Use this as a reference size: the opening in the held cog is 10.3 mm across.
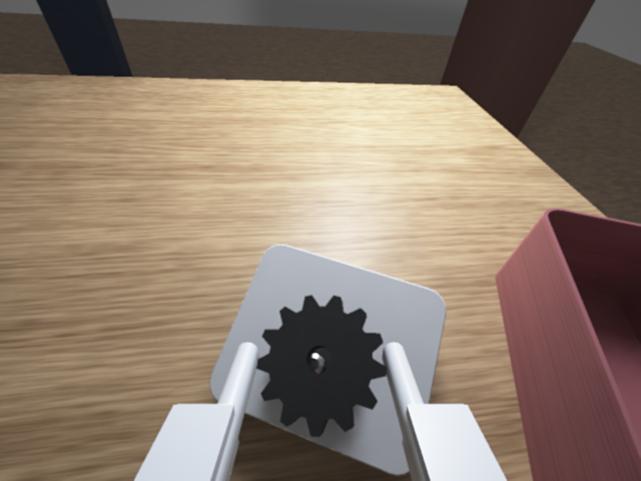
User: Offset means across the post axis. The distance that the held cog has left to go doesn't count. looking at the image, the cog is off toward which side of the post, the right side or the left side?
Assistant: the right side
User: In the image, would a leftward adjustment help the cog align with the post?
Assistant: Yes
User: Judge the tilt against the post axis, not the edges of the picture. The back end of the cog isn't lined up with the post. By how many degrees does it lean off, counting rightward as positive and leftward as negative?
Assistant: -6°
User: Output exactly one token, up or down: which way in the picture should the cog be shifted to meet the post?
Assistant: down
